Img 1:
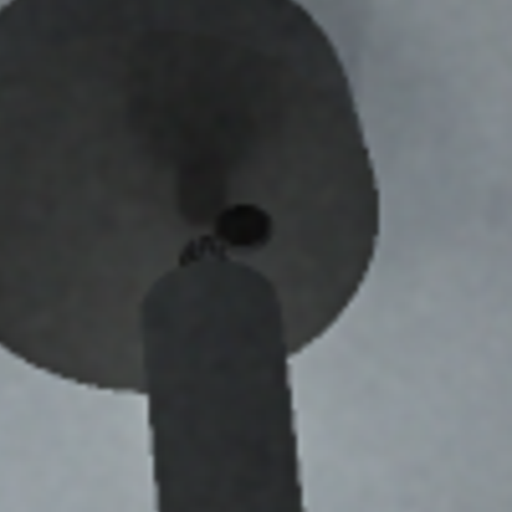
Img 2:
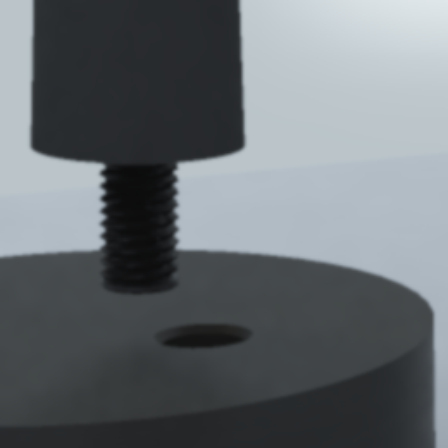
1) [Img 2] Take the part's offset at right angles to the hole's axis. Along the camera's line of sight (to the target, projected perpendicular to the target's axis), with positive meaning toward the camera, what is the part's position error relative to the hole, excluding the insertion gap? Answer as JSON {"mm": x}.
{"mm": -3}

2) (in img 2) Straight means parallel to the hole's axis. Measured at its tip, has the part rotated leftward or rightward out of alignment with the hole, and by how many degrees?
Leftward, 2°

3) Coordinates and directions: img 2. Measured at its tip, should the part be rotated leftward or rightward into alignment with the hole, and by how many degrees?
Rightward, 2°

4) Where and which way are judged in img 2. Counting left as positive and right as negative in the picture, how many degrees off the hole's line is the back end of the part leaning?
-2°

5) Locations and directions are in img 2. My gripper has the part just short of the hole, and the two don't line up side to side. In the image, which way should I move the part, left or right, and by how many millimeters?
Right, 8 mm

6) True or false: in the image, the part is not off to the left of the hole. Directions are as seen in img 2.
False
